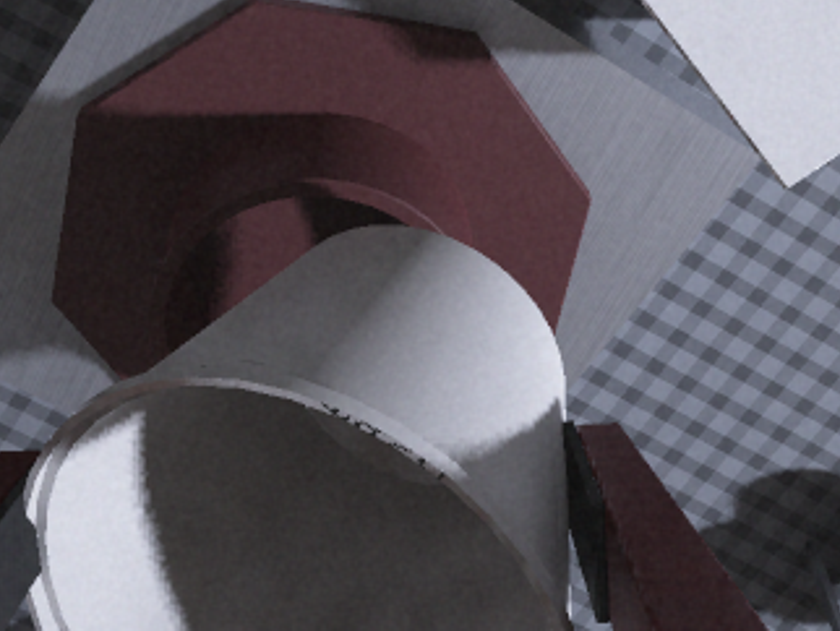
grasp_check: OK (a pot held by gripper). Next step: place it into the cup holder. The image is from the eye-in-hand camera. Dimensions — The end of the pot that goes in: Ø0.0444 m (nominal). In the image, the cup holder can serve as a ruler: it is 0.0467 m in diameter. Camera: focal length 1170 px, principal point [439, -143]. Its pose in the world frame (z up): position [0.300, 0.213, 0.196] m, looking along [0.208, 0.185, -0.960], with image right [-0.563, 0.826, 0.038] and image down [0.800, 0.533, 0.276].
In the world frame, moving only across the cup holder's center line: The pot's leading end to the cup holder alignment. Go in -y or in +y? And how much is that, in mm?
-y, 10.9 mm

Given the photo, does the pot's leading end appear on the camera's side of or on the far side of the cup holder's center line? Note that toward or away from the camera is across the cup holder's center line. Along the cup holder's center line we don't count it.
camera's side

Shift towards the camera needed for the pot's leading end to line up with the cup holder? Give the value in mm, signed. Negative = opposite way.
-4.5

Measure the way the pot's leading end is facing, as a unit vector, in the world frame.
[-0.19, 0.27, -0.94]

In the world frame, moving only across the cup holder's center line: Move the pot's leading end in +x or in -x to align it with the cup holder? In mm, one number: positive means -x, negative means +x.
-11.9

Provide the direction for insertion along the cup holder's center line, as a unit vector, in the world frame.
[0.00, 0.00, -1.00]

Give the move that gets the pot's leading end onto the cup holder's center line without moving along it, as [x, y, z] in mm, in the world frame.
[11.9, -10.9, 0.0]

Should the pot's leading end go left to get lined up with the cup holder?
yes

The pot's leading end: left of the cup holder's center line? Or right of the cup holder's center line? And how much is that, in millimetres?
right, 15.5 mm
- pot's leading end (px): [415, 359]
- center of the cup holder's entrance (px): [314, 326]
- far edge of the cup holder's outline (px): [311, 448]
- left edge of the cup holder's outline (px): [164, 324]
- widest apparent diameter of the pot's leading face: 308 px
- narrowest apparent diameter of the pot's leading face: 236 px
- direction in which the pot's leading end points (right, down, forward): [0.29, -0.26, 0.92]
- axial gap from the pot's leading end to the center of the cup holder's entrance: 12.6 mm
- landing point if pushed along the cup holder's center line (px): [414, 304]
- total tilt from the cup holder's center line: 19.3°
